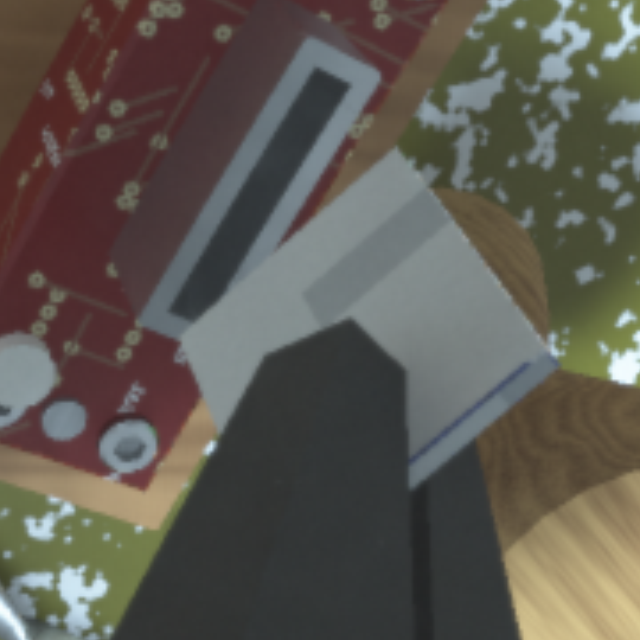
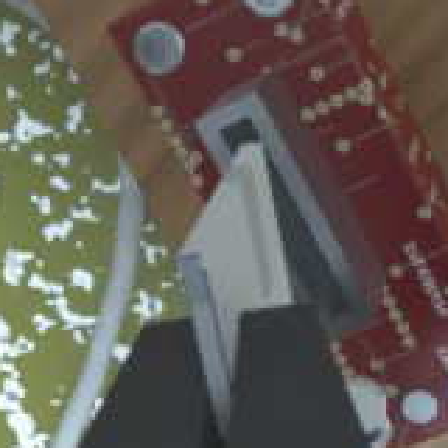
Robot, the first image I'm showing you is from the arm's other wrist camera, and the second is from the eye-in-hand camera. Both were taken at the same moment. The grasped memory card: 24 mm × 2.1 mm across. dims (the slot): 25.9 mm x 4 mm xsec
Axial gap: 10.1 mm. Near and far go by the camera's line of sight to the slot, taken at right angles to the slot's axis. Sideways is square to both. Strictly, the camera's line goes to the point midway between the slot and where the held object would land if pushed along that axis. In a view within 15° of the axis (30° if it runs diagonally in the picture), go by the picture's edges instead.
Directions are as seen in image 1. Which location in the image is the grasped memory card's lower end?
[292, 248]
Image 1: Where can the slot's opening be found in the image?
[257, 199]
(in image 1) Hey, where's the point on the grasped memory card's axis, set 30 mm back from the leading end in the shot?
[408, 454]
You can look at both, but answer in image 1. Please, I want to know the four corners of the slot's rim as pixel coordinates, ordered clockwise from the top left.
[315, 65], [352, 84], [203, 326], [167, 312]
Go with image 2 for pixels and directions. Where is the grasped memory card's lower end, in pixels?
[272, 249]
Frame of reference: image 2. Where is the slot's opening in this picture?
[287, 221]
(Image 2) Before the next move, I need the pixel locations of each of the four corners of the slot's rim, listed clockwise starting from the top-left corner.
[218, 130], [248, 115], [353, 310], [323, 323]
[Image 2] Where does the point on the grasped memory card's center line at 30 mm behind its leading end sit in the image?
[222, 375]
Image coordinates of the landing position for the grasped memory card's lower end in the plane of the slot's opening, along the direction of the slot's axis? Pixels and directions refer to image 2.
[287, 220]
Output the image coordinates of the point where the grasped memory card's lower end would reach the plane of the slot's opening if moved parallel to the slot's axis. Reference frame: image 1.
[259, 198]
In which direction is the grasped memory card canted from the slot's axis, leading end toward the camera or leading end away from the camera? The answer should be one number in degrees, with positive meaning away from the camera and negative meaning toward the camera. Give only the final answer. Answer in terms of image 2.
-1
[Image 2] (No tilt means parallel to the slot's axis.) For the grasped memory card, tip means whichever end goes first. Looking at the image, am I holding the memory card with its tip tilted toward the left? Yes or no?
Yes
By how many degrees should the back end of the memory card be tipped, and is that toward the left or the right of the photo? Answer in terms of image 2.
2°, toward the left.
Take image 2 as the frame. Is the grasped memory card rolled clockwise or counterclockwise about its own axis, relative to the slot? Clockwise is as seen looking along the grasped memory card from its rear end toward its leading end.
Clockwise
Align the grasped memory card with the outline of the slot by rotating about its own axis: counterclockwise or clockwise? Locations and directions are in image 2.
Counterclockwise
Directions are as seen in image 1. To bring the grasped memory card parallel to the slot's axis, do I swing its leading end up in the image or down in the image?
Down
